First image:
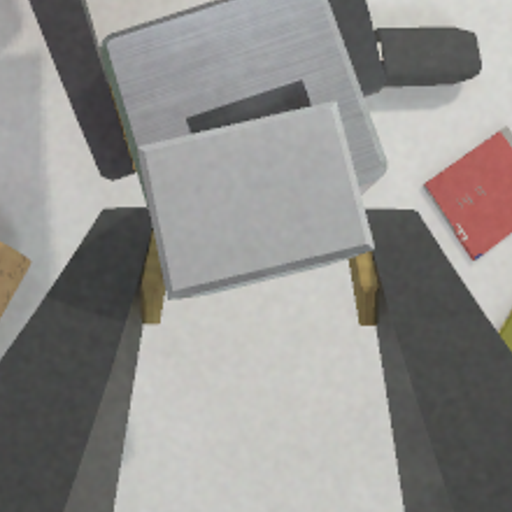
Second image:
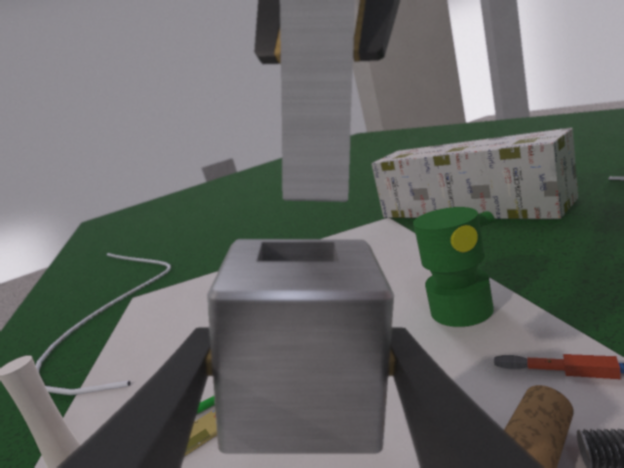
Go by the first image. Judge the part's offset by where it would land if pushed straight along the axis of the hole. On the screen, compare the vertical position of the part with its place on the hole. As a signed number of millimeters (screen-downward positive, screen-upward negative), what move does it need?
-15.2 mm

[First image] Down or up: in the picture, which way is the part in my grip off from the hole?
down

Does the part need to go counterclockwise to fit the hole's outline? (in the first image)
Yes

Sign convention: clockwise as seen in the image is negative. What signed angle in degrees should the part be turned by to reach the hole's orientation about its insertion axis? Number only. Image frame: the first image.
5

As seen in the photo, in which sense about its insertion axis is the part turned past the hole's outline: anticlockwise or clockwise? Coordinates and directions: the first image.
clockwise

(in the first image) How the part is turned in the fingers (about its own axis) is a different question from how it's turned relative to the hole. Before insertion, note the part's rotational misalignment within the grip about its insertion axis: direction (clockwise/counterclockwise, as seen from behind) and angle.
Counterclockwise, 13°
